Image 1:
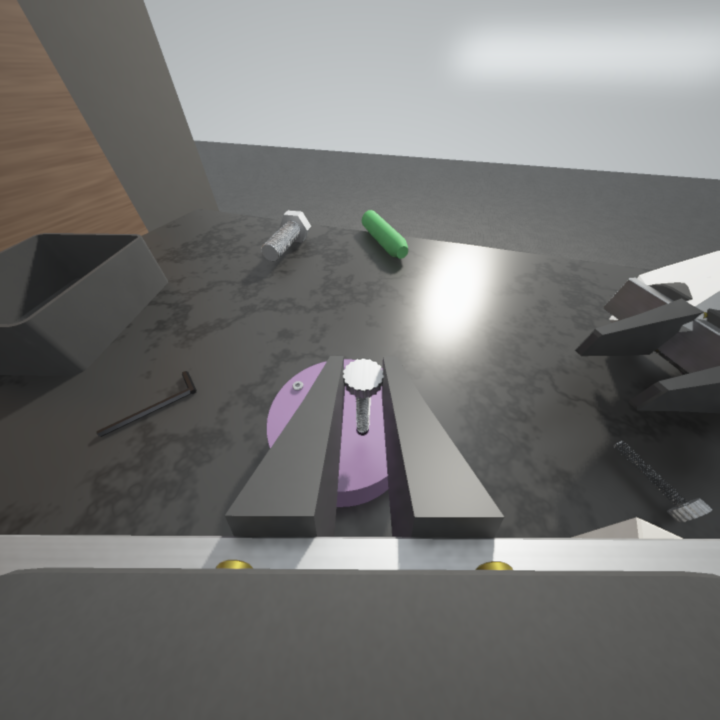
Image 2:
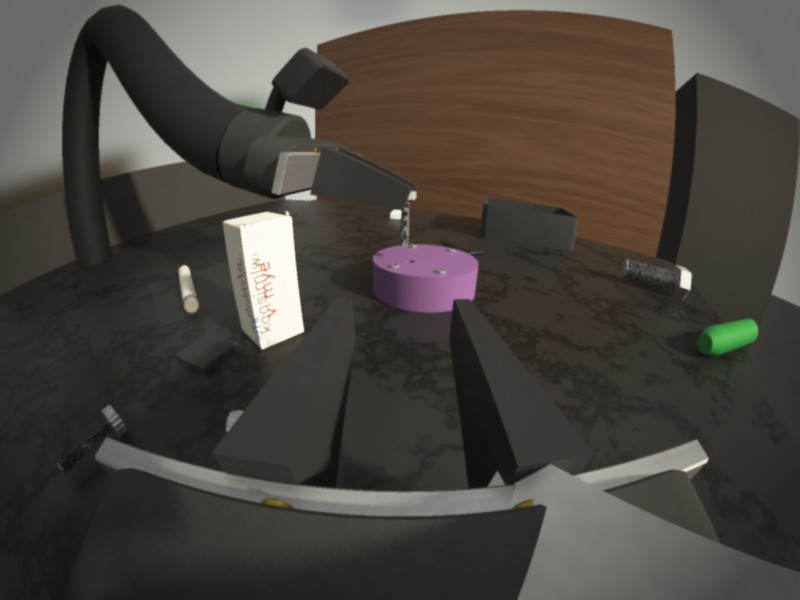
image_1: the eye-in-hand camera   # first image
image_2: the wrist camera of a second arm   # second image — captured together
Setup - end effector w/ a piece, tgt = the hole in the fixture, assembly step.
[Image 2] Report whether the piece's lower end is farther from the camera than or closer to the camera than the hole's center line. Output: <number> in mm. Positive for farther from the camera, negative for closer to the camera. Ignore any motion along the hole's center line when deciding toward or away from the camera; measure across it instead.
0.9

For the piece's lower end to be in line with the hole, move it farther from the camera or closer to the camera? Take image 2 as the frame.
Closer

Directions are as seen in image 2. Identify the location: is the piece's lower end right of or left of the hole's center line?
Left
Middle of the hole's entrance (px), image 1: x=362, y=429
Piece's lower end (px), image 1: x=362, y=426
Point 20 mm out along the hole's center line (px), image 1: x=362, y=408
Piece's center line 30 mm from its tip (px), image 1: x=363, y=387
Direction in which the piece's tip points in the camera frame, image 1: [0.00, 0.67, 0.74]
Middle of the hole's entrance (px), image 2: x=409, y=261
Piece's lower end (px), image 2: x=404, y=245
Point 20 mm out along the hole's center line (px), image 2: x=410, y=234
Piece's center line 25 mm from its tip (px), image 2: x=405, y=210
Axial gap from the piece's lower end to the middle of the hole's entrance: 11.4 mm
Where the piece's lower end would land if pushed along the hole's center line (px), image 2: x=403, y=260
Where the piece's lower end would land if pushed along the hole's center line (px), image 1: x=362, y=438
